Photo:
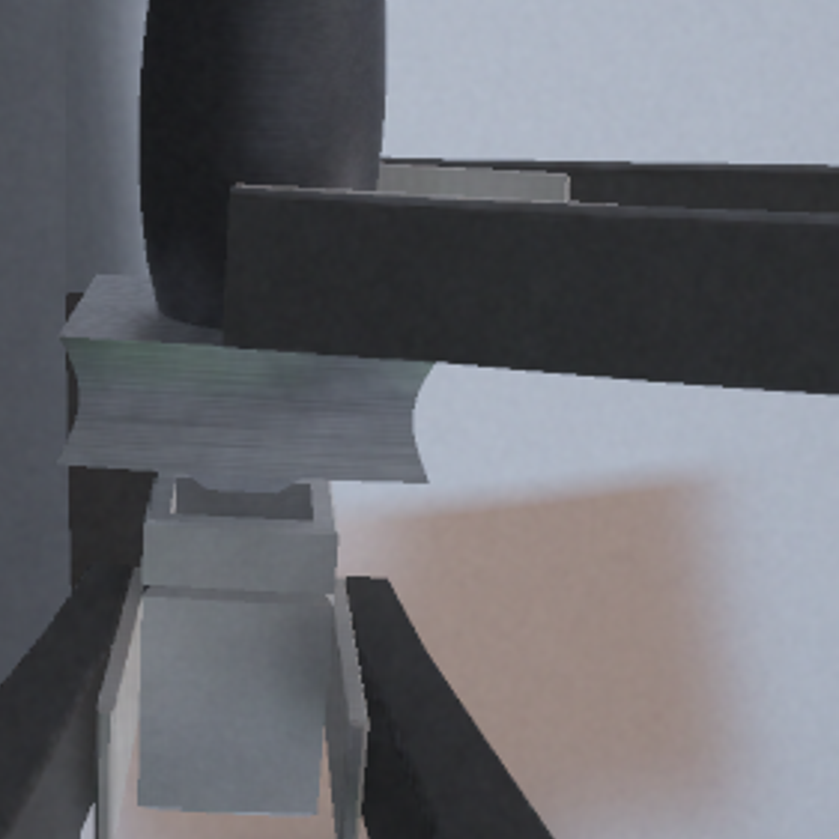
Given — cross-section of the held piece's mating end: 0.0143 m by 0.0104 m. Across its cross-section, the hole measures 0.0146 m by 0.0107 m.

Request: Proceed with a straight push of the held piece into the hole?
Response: Yes. It's lined up and straight, so slide it straight in.
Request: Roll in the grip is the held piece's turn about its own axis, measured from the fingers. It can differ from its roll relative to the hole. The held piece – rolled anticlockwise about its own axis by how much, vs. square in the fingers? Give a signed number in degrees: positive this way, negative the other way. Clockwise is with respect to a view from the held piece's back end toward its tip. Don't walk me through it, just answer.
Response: 0.0
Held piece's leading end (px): (242, 483)
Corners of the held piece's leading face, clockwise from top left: (210, 473), (275, 476), (275, 493), (208, 489)
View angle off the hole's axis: 68.8°
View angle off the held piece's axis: 69.5°
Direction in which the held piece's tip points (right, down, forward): [-0.05, 0.99, 0.11]
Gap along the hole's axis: 2 mm
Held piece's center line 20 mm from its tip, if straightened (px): (251, 297)
